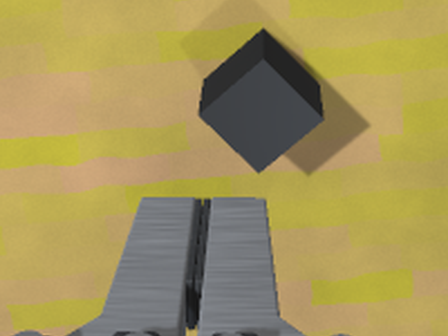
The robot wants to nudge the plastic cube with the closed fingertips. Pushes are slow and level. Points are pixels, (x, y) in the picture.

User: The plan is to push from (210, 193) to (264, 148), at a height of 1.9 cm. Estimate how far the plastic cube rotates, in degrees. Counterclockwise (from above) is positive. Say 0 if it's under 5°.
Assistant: 27
